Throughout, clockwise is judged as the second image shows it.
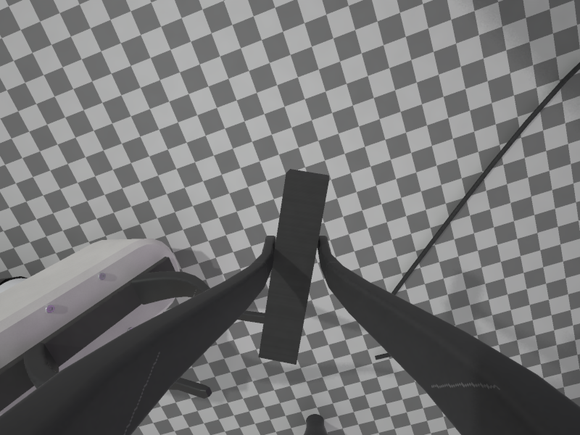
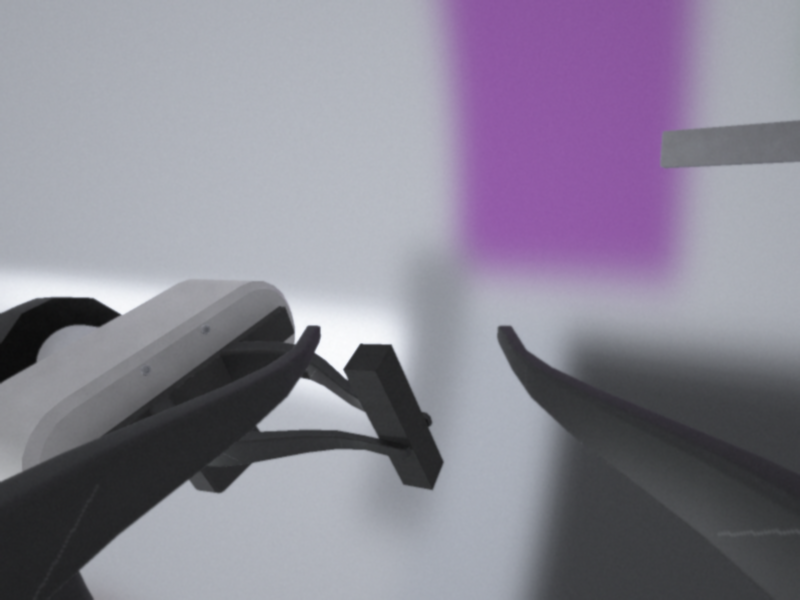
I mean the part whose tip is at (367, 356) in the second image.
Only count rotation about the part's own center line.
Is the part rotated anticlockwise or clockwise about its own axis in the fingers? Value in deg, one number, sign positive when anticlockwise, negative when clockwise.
5
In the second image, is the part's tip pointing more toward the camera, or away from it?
Toward
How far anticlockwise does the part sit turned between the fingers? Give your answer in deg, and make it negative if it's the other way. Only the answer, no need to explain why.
5
